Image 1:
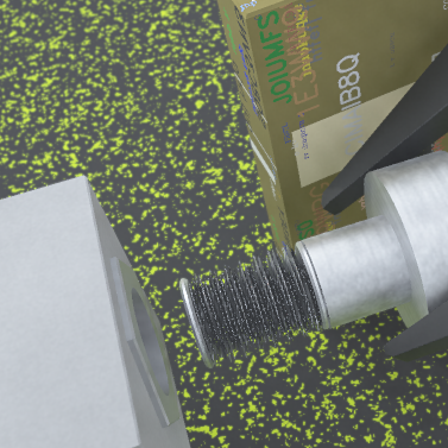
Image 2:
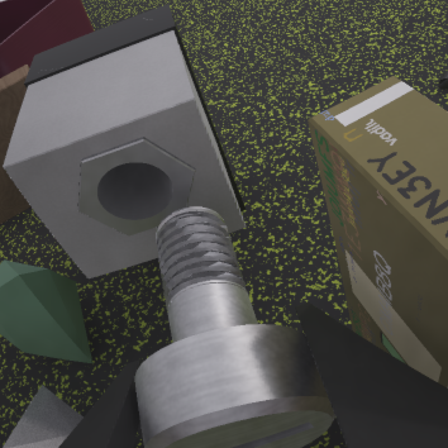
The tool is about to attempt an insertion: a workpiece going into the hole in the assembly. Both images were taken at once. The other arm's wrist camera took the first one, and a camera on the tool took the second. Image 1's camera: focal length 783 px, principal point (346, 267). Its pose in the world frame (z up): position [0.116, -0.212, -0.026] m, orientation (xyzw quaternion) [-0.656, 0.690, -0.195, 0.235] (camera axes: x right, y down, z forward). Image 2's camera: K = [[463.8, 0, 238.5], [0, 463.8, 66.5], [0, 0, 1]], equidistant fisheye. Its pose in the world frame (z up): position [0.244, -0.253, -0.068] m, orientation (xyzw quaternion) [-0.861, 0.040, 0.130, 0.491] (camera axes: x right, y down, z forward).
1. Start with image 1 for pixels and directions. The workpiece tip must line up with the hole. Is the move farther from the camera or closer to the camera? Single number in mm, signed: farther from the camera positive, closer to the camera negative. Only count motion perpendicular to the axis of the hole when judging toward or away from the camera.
-17
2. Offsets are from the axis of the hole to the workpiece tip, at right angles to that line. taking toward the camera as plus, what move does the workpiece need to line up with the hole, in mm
+17 mm
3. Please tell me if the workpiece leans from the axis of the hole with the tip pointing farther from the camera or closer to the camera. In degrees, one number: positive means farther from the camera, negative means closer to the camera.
0
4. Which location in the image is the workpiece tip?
(193, 324)
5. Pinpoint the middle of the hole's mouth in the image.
(150, 341)
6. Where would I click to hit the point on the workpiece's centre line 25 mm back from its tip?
(309, 286)
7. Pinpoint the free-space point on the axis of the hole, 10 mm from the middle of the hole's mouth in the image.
(204, 324)
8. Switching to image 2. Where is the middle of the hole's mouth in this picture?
(135, 192)
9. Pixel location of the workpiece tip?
(190, 230)
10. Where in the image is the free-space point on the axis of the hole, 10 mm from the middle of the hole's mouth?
(137, 218)
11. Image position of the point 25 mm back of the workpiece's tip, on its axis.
(208, 303)
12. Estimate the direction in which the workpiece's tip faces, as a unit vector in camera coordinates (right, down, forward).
[-0.24, -0.43, 0.87]
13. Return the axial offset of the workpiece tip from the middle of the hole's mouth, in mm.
7
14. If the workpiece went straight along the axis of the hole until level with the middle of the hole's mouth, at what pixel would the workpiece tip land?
(186, 213)
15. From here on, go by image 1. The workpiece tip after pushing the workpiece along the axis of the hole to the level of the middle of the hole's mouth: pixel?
(159, 335)
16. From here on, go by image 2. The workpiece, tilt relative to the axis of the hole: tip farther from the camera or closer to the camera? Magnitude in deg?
0 degrees
